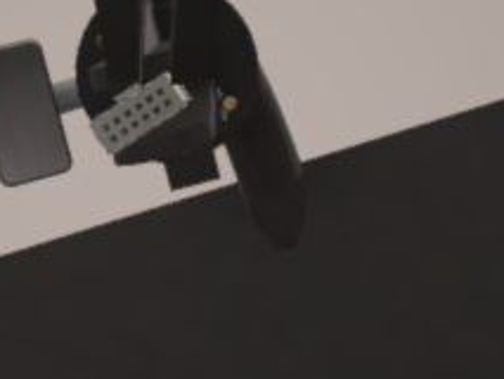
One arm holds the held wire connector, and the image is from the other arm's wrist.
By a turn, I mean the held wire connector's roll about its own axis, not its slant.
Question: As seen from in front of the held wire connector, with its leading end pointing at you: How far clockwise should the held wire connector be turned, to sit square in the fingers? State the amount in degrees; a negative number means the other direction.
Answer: 19
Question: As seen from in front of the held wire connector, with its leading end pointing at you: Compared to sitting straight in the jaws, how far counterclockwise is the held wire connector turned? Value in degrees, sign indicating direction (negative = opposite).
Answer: 19
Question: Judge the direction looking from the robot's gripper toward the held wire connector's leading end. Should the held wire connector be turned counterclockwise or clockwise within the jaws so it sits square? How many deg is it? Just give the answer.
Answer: Counterclockwise, 19 degrees
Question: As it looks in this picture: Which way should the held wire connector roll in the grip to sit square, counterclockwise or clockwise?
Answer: Clockwise
